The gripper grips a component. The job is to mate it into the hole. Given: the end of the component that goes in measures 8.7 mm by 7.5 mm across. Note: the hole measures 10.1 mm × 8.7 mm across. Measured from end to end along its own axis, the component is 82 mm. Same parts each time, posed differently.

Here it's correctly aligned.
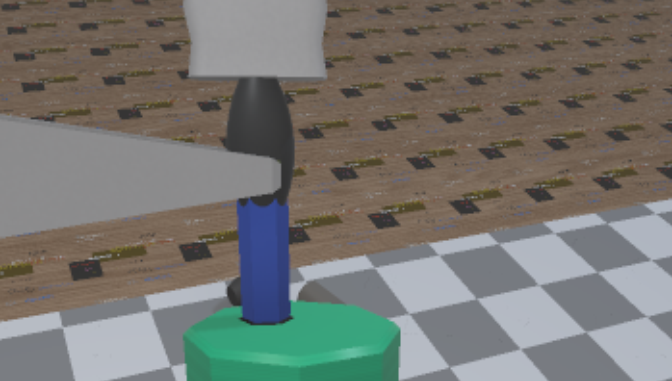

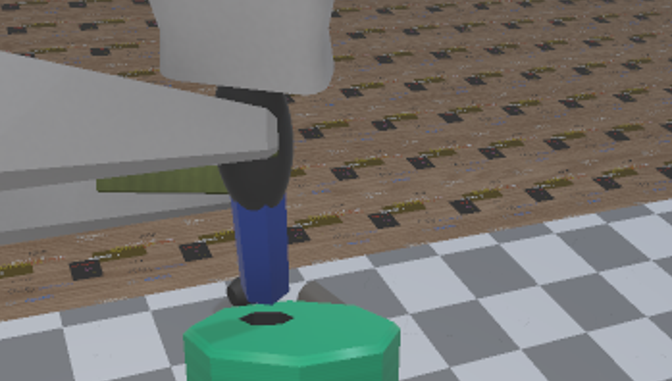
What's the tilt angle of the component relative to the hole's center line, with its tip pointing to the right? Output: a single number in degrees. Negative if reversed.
2
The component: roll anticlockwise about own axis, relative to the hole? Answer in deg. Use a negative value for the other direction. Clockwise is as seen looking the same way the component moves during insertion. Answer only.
-15
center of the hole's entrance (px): [266, 318]
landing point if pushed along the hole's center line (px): [266, 321]

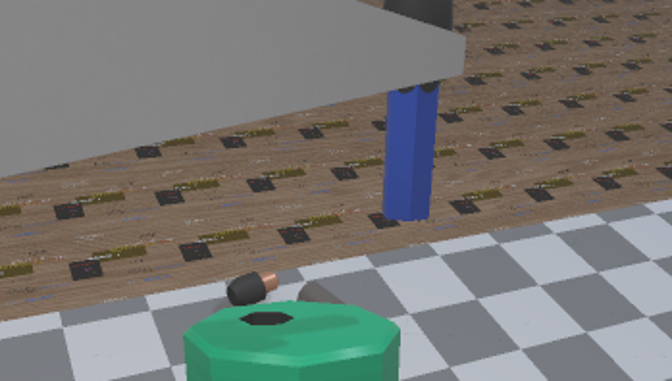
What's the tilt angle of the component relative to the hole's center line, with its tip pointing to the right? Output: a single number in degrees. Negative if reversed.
-1
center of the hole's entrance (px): [266, 318]
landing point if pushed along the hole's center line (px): [400, 314]

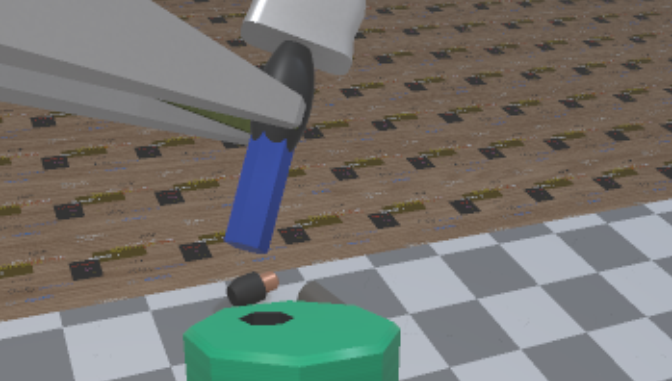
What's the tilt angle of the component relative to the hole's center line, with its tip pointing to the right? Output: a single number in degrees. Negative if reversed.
-17
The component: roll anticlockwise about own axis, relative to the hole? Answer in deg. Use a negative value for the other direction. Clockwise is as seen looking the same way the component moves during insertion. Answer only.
3
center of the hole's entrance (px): [266, 318]
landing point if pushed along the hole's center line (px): [248, 301]

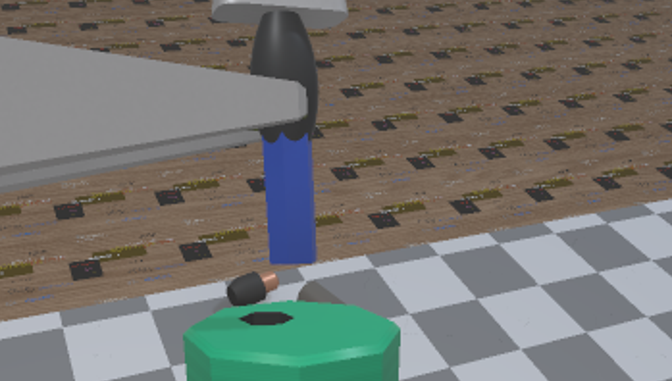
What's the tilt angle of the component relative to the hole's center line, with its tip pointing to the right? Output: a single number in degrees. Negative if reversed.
2
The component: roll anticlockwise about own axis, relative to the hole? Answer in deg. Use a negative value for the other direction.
17
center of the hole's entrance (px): [266, 318]
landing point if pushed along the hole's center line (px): [294, 318]

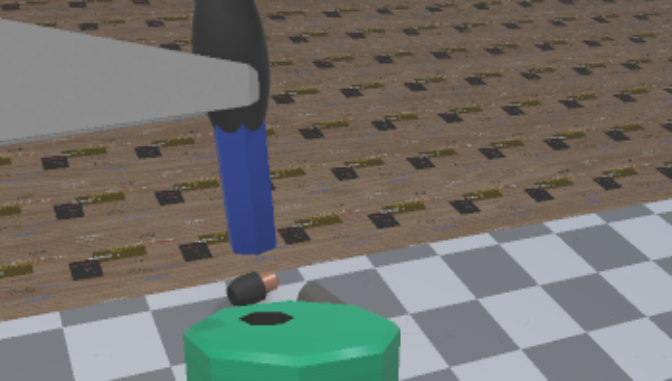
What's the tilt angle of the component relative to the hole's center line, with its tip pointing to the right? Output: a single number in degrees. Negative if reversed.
4
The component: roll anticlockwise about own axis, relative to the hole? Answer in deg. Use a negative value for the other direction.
-20
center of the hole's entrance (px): [266, 318]
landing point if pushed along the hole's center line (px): [255, 318]

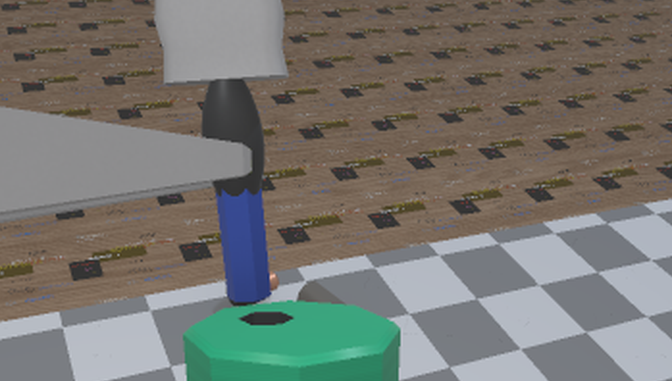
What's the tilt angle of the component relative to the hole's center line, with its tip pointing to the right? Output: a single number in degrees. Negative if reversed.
3
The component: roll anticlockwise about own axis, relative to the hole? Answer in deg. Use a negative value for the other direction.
-8
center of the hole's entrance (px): [266, 318]
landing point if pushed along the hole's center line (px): [249, 301]
